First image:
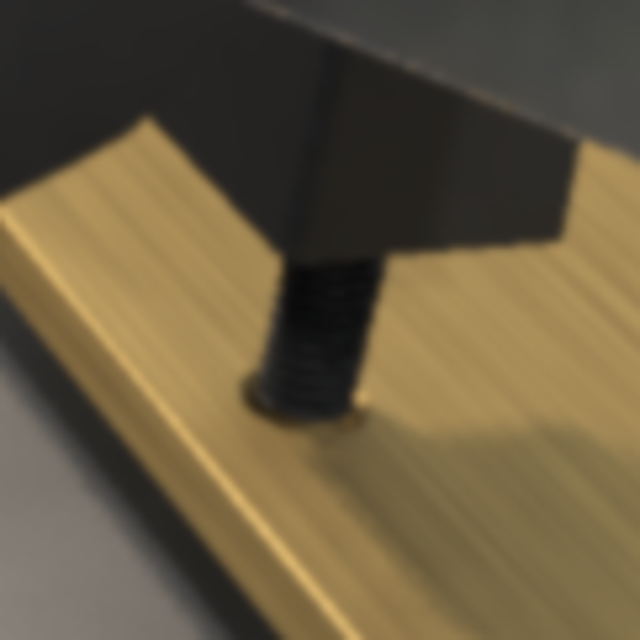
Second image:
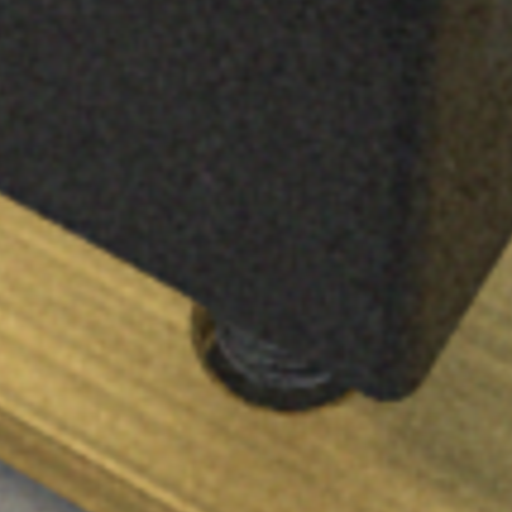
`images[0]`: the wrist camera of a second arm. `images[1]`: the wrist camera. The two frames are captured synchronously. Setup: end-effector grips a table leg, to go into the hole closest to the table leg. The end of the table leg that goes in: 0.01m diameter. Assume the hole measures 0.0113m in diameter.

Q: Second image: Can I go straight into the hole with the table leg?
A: Yes. It's lined up and straight, so push it straight in.
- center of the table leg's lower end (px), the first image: (304, 398)
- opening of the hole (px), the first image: (303, 399)
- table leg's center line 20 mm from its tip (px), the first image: (346, 208)
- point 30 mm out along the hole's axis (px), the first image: (368, 108)
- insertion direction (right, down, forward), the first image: [-0.16, 0.79, 0.59]
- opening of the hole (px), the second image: (288, 326)
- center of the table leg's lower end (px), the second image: (288, 325)
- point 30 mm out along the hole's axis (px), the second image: (308, 43)
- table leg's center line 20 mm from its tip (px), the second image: (301, 142)
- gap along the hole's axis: 0.1 mm
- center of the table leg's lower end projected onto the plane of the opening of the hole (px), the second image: (288, 326)
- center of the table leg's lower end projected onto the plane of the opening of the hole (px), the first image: (303, 399)
